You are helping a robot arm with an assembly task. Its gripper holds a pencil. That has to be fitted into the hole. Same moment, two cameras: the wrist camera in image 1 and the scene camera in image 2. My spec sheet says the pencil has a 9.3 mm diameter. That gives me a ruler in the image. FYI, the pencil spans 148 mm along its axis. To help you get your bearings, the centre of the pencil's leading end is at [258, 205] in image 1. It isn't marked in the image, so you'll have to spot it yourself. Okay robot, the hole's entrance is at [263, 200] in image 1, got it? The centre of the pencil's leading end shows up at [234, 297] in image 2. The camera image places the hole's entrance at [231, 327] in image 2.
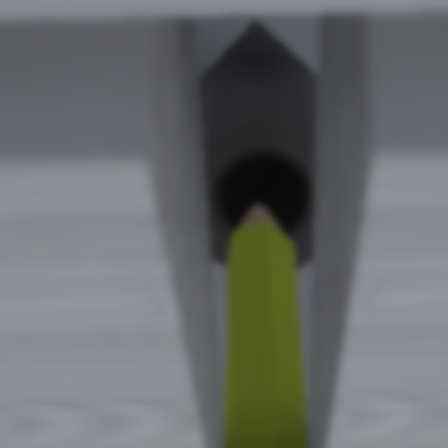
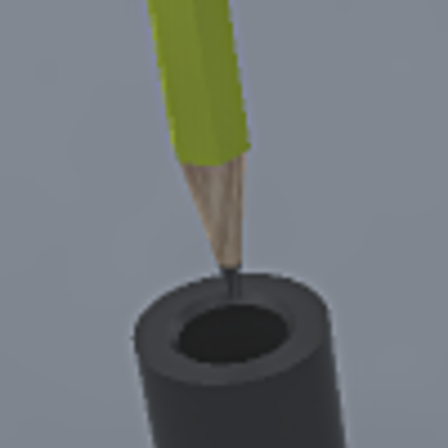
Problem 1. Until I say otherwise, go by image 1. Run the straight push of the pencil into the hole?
Yes. It's lined up and straight, so slide it straight in.
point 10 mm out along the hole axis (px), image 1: [264, 224]
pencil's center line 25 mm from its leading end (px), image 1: [260, 268]
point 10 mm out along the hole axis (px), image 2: [219, 253]
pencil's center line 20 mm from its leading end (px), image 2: [210, 143]
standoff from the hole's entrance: 4.2 mm
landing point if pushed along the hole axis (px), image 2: [239, 328]
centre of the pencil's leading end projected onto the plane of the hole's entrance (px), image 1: [258, 195]
